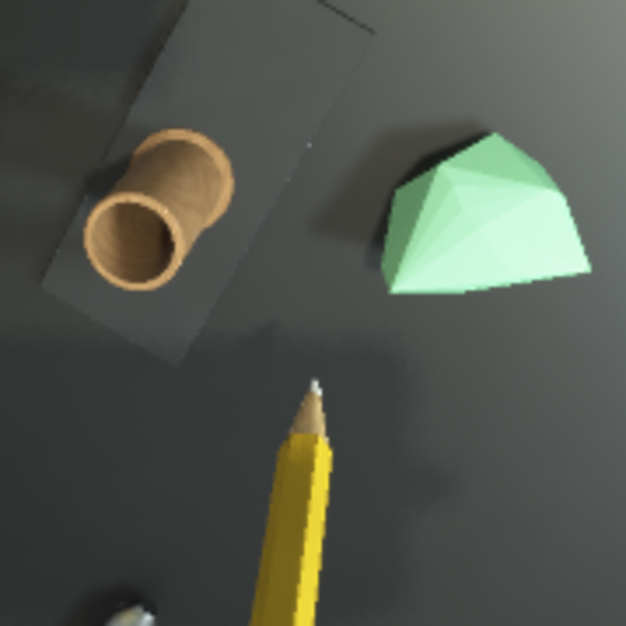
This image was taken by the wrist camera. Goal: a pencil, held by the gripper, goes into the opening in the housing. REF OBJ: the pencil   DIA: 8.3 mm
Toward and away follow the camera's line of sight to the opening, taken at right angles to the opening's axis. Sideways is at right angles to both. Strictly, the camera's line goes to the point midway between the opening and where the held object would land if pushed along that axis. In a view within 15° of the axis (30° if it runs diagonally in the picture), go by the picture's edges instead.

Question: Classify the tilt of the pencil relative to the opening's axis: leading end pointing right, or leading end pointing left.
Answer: left
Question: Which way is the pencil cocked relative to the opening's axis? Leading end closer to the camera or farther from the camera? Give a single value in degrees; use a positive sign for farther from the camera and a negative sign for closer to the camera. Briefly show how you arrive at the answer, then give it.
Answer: Leading end at (315, 381)
50 mm back along its center line: (283, 613)
If it were straight, that would be at (277, 558)
The difference has a component of 54.0 px farther from the camera
At about 5.8 px/mm, that's 54.0 / 5.8 = 9.3 mm
Its rear end leans asin(9.3 / 50) = 11° that way, so its leading end points closer to the camera
Answer: -11
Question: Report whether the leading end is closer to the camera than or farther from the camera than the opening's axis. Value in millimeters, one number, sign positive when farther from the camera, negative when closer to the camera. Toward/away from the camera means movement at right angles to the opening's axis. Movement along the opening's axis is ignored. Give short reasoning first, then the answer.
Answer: Leading end at (315, 381), opening at (132, 243)
Gap along the axis ≈ 2.4 mm
Pushed straight in, it lands at (316, 374)
Its miss has a component of 44.3 px farther from the camera
Scale that way ≈ 5.24 px/mm
Offset = 44.3 / 5.24 = 8.5 mm
Answer: 8.5
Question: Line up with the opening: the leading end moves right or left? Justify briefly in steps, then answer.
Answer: Leading end at (315, 381), opening at (132, 243)
Gap along the axis ≈ 2.4 mm
Pushed straight in, it lands at (316, 374)
Its miss has a component of 222.5 px right
Scale that way ≈ 5.9 px/mm
Offset = 222.5 / 5.9 = 37.7 mm
Answer: left
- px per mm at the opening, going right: 5.9
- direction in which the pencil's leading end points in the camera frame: [0.04, -0.42, 0.90]
